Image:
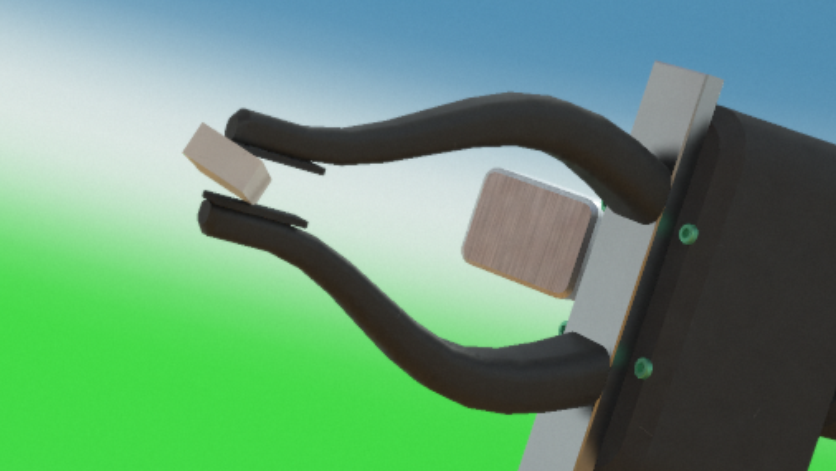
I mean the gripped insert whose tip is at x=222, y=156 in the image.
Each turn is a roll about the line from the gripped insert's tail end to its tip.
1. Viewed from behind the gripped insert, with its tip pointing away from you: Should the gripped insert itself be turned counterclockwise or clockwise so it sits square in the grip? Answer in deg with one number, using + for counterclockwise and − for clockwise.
-15
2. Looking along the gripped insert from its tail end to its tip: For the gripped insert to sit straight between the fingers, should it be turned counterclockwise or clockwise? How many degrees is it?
15° clockwise
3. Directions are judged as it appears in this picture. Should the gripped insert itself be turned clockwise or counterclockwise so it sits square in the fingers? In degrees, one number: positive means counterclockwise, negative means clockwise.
+15
